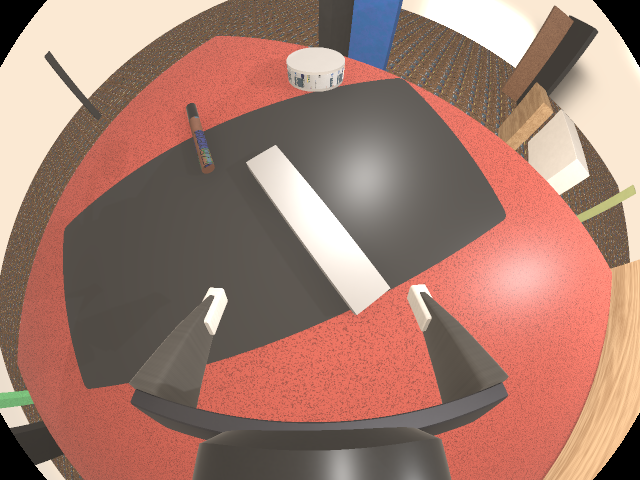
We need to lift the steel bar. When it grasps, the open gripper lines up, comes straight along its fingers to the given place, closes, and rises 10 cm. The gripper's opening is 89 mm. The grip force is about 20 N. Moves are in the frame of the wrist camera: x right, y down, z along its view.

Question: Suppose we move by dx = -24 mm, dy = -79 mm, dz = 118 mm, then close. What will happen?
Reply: It slips out of the fingers as they lift.
